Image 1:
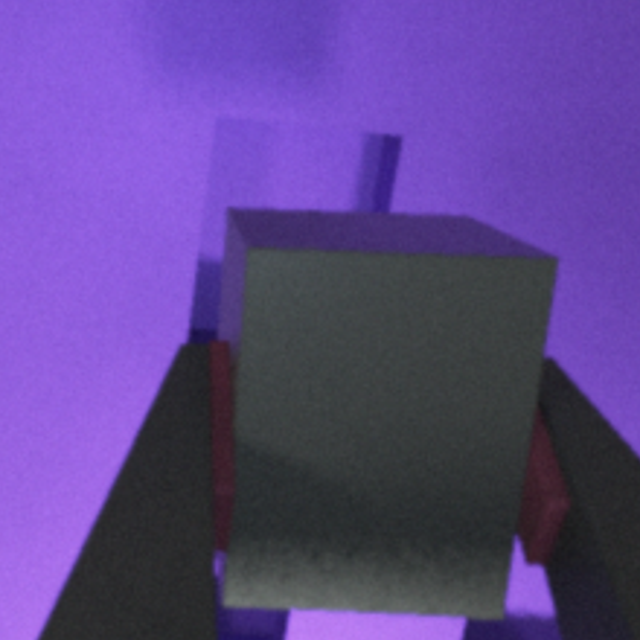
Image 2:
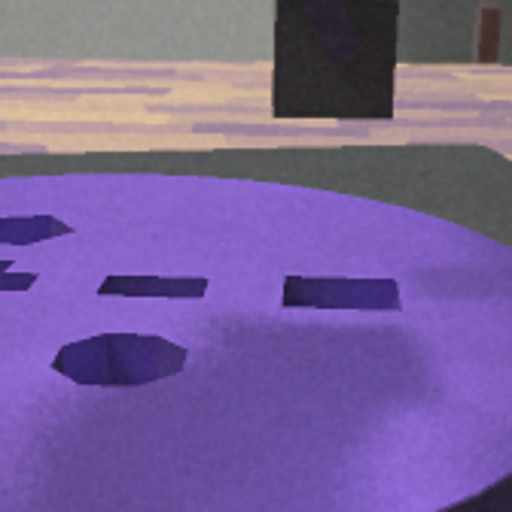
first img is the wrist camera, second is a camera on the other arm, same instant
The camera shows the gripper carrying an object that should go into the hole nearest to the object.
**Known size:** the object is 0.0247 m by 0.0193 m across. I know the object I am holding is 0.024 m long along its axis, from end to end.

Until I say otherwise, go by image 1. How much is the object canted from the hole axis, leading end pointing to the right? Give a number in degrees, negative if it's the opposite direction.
0
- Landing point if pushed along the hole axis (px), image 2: (322, 291)
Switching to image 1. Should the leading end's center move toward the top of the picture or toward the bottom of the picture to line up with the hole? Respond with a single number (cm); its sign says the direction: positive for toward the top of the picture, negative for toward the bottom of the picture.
0.4
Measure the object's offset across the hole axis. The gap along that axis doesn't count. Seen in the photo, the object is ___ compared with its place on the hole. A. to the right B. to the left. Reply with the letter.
B
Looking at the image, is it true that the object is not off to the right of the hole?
Yes
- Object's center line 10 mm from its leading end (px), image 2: (331, 63)
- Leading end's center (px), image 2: (329, 110)
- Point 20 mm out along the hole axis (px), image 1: (311, 271)
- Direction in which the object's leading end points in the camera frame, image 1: [0.05, -0.33, 0.94]
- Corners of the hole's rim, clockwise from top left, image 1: (215, 115), (403, 135), (362, 365), (186, 346)
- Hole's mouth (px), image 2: (341, 292)
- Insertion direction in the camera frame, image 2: [-0.01, 0.94, 0.35]
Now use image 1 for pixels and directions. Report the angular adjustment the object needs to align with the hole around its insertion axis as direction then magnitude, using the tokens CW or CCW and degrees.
CW 4
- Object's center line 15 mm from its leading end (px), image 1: (359, 406)
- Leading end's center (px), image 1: (331, 360)
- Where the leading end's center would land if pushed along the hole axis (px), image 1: (283, 280)
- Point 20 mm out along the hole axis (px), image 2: (344, 208)
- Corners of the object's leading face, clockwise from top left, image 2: (271, 102), (381, 103), (392, 119), (273, 118)
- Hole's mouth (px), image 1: (291, 244)
